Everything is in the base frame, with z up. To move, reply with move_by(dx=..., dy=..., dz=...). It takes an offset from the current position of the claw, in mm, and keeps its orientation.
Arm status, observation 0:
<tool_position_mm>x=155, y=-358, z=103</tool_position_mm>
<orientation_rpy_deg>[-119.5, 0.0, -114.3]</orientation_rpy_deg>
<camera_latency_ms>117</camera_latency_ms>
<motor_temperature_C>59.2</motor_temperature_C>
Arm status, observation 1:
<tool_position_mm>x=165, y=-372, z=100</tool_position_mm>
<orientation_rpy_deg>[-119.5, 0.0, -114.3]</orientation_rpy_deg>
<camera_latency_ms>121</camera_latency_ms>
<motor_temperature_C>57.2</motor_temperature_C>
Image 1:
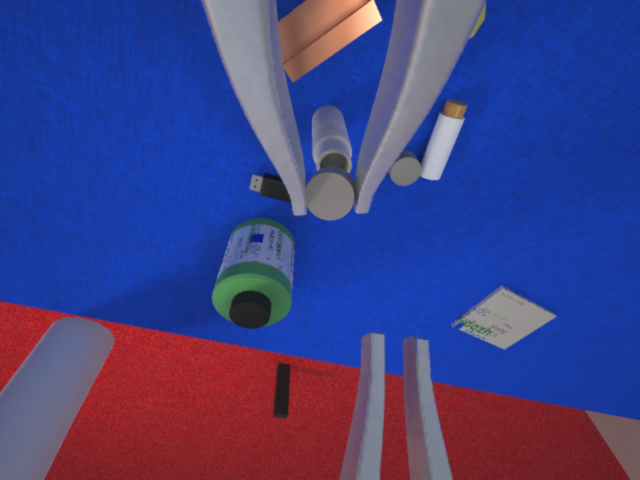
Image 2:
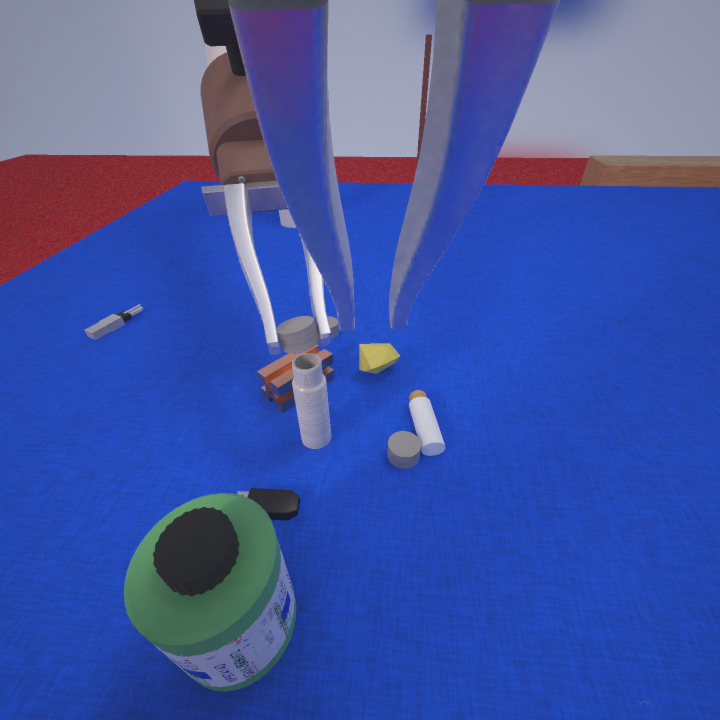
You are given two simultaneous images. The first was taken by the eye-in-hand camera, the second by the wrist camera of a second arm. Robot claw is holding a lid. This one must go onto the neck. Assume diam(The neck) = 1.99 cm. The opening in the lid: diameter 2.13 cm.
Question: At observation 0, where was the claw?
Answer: x=155, y=-358, z=103
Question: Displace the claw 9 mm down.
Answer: move_by(dx=0, dy=0, dz=-9)
